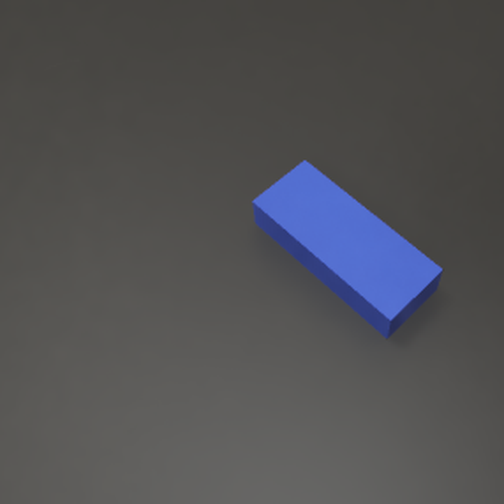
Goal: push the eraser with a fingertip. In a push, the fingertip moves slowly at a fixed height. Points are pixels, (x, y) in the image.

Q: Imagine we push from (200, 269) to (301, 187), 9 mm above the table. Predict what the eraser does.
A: It slides, and turns clockwise by about 35° (seen from above).
